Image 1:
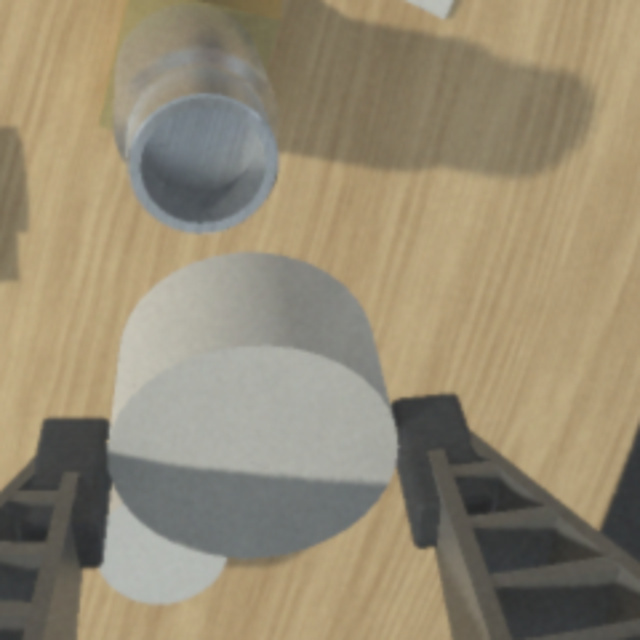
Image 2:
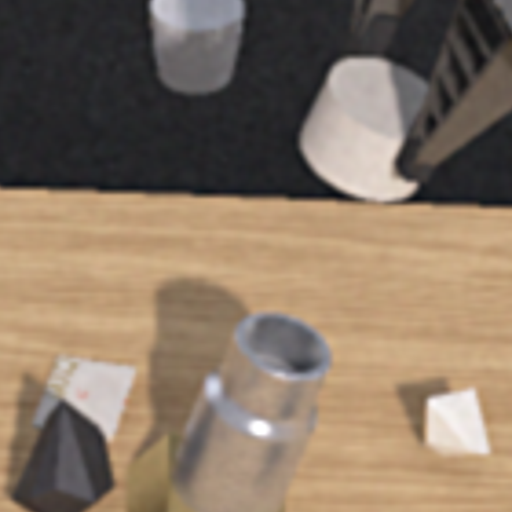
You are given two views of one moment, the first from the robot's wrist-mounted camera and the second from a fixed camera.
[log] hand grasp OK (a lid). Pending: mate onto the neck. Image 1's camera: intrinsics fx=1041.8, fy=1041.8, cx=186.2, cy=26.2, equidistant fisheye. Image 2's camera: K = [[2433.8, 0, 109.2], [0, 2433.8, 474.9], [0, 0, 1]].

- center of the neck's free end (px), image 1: [203, 167]
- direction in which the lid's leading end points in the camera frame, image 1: [0.02, -0.31, 0.95]
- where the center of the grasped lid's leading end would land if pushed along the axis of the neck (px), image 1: [212, 168]
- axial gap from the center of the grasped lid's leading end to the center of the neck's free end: 61.2 mm
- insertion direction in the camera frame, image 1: [-0.05, -0.26, 0.96]
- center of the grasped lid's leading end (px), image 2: [359, 158]
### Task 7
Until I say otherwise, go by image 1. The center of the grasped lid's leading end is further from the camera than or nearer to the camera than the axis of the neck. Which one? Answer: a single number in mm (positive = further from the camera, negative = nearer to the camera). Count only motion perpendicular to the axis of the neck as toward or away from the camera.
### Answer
0.5
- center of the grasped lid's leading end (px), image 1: [247, 359]
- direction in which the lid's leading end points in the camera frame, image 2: [-0.31, 0.66, 0.68]
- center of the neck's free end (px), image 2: [285, 344]
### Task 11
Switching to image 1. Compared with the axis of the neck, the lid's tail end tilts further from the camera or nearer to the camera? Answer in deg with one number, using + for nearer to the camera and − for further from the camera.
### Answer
-2
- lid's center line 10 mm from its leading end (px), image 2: [374, 128]
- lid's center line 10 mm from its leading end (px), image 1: [250, 409]
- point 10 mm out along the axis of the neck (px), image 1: [207, 190]
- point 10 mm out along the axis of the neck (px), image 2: [296, 316]
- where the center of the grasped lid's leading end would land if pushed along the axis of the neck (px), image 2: [284, 340]
